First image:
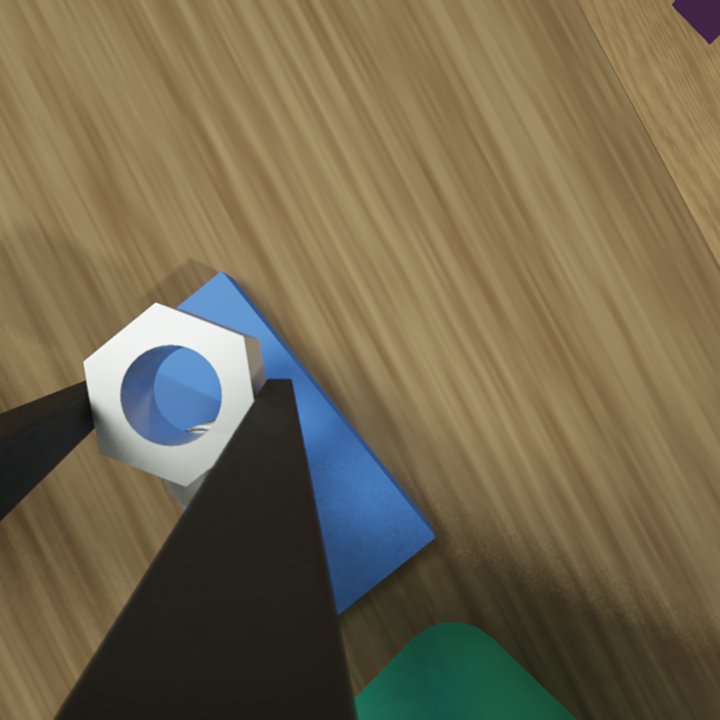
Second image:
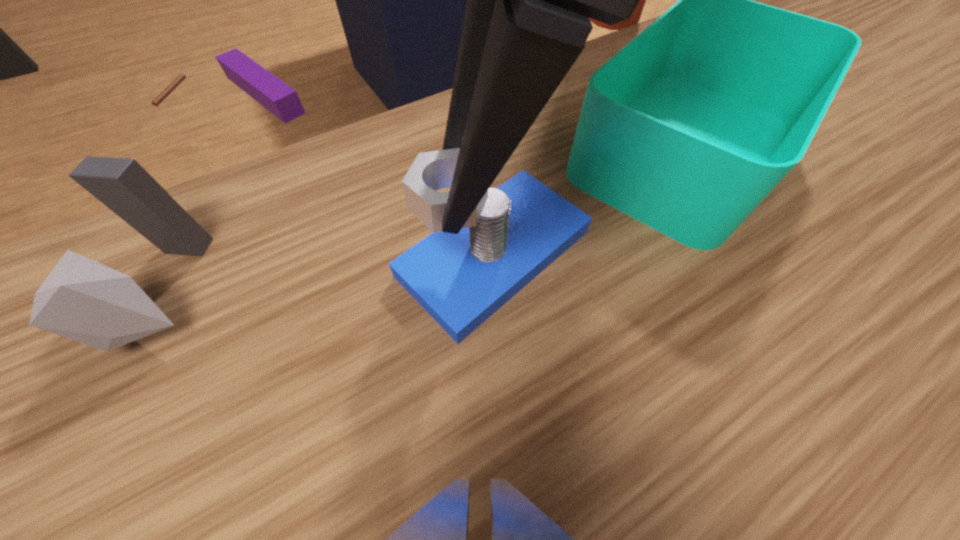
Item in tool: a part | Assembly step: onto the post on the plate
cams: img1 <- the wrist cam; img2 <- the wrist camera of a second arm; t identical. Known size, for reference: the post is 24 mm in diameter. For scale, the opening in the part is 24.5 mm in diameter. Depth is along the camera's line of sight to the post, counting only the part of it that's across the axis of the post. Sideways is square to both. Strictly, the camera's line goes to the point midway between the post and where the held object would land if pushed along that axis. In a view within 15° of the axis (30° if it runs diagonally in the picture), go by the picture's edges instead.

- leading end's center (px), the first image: [197, 389]
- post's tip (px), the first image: [200, 469]
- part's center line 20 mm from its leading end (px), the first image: [171, 395]
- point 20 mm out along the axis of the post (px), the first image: [172, 486]
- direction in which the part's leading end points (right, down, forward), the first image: [0.00, -0.02, 1.00]
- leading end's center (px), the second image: [448, 203]
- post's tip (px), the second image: [489, 201]
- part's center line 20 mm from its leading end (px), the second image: [446, 175]
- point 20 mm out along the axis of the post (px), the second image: [490, 174]
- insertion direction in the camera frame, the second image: [0.00, 0.54, 0.84]
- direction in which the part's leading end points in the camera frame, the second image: [-0.03, 0.56, 0.83]
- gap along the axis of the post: 0.09 cm
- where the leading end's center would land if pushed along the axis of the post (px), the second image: [448, 204]
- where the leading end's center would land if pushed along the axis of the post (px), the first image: [199, 389]
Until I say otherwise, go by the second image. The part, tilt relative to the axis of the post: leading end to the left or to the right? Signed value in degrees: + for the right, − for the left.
-1
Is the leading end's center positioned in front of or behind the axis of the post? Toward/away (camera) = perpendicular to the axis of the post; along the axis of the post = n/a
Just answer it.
in front
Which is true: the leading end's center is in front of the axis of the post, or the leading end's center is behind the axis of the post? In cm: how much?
in front, 0.11 cm
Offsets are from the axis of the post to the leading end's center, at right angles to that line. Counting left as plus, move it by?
-22.6 mm
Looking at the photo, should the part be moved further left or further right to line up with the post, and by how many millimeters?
Further right, 22.6 mm
